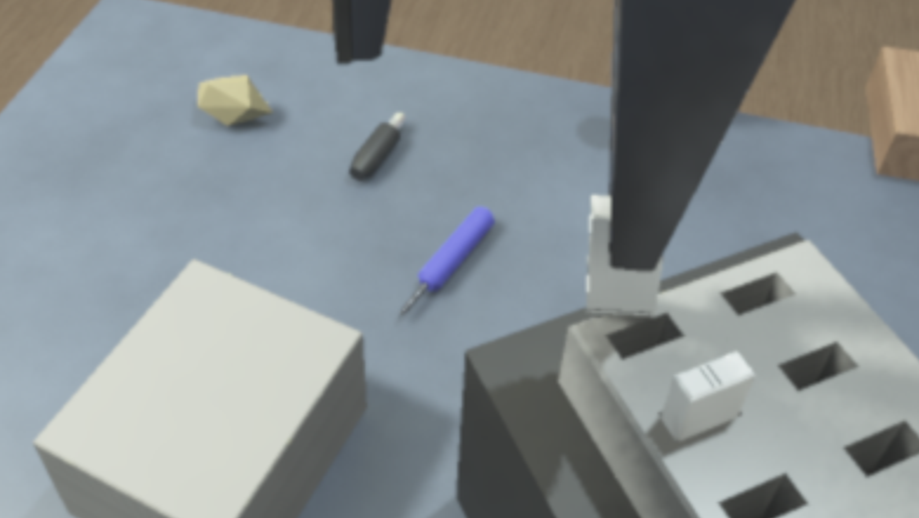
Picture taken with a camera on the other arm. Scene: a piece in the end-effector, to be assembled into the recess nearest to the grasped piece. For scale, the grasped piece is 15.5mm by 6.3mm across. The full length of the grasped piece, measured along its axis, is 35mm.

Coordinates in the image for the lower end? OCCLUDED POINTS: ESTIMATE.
[620, 304]

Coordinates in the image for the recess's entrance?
[645, 335]

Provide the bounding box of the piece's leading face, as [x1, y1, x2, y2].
[588, 293, 651, 315]

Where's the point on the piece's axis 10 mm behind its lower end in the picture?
[622, 278]

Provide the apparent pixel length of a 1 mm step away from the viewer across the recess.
3.5

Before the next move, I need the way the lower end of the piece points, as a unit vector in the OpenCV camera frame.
[0.08, 0.68, 0.73]

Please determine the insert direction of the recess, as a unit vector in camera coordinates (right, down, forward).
[-0.01, 0.71, 0.70]

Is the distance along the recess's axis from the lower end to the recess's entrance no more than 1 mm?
Yes

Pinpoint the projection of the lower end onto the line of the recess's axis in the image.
[645, 333]

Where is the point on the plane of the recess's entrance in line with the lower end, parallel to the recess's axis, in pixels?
[619, 306]

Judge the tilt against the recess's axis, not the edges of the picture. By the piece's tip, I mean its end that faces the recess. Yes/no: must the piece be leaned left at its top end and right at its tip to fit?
no

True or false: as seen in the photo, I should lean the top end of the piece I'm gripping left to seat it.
False

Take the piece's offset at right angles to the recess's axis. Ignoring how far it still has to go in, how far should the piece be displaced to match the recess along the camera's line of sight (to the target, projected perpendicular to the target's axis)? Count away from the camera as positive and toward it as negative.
-6.1 mm

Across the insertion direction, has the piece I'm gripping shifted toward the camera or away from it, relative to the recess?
It has shifted away from the camera.

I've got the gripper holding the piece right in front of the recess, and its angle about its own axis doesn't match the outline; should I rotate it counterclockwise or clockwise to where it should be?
Rotate it 30° counterclockwise.

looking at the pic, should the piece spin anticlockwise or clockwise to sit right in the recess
anticlockwise

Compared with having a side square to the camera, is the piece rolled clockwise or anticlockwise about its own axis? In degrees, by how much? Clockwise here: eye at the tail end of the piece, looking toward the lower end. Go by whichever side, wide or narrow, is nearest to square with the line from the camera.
5° anticlockwise

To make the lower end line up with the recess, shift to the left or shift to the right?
Right

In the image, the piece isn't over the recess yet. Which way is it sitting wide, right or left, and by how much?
Left, 7.2 mm
